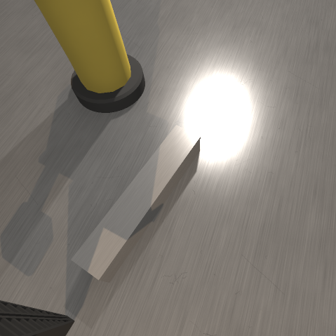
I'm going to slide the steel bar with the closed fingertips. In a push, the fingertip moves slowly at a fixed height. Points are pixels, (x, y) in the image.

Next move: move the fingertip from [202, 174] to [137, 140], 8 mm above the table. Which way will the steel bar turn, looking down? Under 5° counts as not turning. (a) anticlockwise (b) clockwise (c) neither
a
